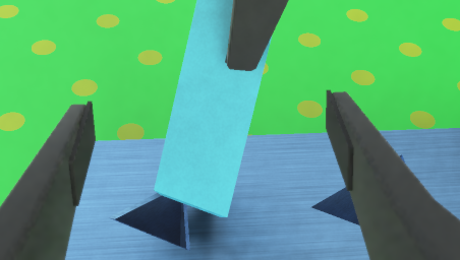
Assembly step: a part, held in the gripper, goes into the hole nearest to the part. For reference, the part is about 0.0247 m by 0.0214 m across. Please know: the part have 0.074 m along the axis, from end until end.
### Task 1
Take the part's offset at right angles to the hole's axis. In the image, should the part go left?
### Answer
Yes

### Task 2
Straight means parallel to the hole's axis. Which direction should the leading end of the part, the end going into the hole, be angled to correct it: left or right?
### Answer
right

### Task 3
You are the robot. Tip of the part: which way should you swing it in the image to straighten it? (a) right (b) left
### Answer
a

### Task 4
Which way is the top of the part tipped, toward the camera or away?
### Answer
away
